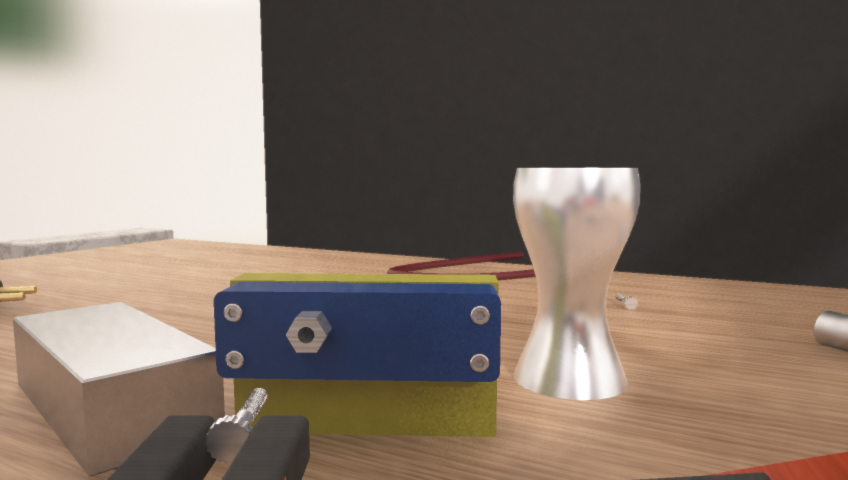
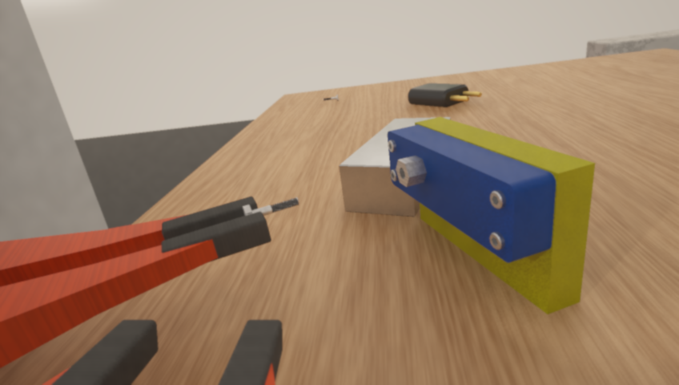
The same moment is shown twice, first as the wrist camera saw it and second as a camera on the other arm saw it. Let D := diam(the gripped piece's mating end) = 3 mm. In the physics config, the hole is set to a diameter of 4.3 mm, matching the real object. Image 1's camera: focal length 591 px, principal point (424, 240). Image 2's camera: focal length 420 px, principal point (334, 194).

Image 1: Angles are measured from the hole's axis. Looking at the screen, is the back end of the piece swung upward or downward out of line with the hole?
downward

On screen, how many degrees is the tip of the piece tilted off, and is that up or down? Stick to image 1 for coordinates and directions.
2°, up

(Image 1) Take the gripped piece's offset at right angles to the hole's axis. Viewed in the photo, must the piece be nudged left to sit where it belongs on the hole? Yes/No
Yes

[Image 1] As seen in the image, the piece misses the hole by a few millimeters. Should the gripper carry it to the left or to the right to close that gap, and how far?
To the left, 0.9 mm

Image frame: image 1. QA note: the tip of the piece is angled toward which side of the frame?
Left
